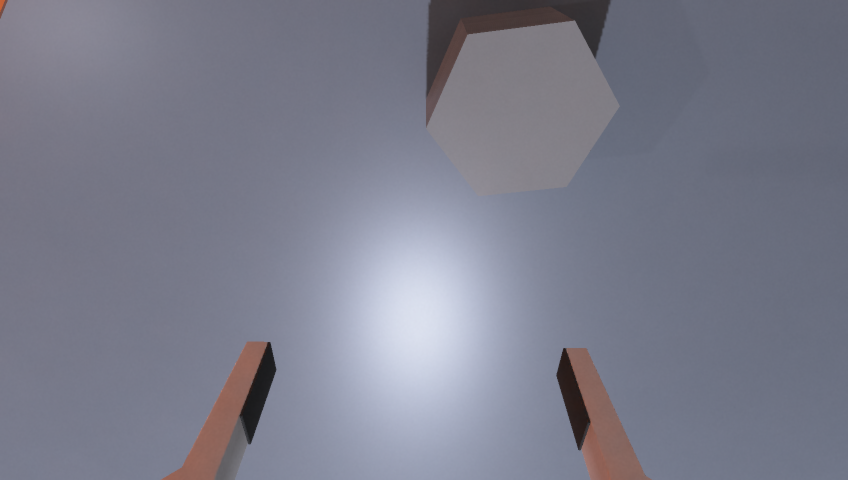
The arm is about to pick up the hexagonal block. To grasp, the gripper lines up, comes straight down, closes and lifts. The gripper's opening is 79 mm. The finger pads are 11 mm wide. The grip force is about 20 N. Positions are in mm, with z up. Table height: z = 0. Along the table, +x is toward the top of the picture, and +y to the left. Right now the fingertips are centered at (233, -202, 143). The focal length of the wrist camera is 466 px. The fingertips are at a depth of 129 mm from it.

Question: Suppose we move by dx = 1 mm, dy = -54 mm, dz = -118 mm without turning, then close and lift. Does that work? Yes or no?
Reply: No

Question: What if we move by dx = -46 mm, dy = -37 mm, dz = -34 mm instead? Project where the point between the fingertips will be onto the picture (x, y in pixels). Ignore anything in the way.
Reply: (515, 375)

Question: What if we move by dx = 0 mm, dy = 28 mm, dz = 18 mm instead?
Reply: (303, 412)

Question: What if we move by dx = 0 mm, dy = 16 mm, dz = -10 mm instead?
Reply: (364, 333)

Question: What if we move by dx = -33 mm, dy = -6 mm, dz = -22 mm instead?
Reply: (435, 376)
